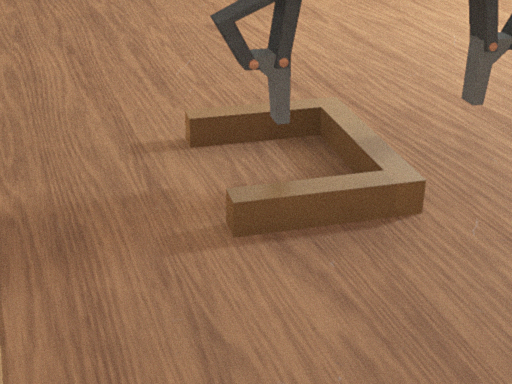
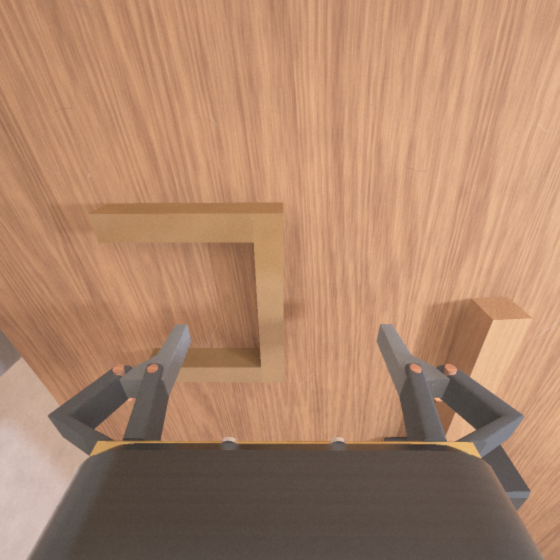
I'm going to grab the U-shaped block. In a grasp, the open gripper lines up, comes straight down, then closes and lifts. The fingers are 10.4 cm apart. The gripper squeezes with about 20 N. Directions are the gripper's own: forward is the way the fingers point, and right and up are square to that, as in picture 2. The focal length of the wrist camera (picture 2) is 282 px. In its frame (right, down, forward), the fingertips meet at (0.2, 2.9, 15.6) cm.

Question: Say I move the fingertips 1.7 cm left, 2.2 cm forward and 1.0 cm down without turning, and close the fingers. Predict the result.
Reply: It's held firmly, and lifts cleanly.

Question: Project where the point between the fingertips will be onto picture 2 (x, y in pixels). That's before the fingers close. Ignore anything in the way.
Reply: (256, 322)

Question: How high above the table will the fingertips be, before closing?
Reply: 1.0 cm

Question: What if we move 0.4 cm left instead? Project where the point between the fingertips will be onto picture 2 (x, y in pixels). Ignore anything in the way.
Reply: (275, 333)

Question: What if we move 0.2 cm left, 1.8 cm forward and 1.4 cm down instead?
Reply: (281, 329)

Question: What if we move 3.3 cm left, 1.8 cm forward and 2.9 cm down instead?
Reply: (233, 347)

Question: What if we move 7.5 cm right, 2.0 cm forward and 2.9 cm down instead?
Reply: (396, 345)
